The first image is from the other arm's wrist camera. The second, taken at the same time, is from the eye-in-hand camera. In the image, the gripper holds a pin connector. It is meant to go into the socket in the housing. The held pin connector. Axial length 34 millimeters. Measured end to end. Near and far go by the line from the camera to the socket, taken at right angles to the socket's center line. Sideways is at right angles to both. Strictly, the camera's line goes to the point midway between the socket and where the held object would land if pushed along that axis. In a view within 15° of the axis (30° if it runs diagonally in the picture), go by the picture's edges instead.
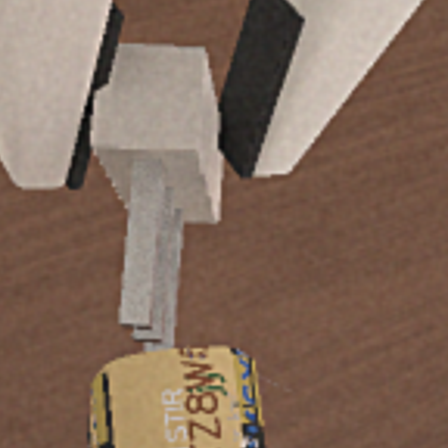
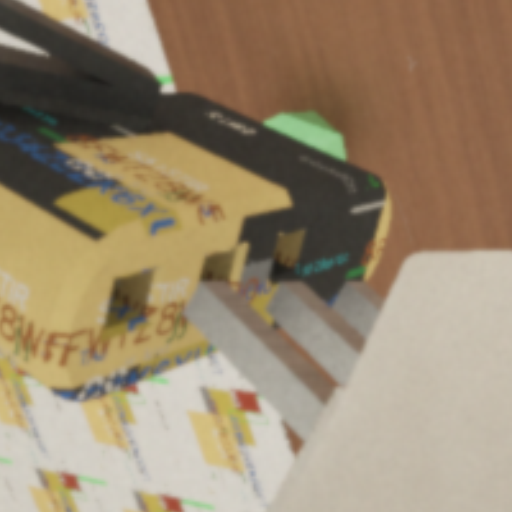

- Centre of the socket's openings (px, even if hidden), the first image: [154, 384]
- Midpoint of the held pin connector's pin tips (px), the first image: [148, 340]
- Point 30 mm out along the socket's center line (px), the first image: [131, 165]
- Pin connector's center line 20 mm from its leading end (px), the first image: [160, 193]
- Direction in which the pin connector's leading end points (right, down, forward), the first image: [-0.06, 0.98, -0.21]
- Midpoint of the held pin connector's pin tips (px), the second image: [283, 295]
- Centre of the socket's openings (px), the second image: [220, 276]
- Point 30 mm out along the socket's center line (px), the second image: [452, 408]
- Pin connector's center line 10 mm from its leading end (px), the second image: [344, 353]
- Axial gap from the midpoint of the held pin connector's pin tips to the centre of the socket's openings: 6 mm
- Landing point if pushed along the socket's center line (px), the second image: [239, 271]
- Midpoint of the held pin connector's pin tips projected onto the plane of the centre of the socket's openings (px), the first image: [153, 389]
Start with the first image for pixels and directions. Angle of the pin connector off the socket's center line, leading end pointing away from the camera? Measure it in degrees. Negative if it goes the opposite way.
5
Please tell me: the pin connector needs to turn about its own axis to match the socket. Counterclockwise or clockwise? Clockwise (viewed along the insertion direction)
Counterclockwise
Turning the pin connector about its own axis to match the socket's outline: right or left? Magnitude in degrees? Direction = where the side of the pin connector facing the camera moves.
11 degrees right
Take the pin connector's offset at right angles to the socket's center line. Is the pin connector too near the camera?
No
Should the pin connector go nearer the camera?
Yes
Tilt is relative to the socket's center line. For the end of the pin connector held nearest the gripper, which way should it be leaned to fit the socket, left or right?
left
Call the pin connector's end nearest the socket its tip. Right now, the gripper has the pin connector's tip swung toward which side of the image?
Left
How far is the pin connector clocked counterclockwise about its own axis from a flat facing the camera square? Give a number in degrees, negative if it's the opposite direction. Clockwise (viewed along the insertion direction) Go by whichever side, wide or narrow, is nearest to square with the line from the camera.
-8
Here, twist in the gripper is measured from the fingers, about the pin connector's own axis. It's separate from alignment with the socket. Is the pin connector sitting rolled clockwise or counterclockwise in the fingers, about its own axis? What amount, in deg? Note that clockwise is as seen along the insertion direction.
33 degrees clockwise
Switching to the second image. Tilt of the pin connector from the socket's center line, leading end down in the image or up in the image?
Up
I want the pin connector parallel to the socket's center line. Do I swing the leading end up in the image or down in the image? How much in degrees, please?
12 degrees down
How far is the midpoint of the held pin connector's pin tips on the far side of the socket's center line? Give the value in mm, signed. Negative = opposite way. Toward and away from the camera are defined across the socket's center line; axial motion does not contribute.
3
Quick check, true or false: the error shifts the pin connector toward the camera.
False
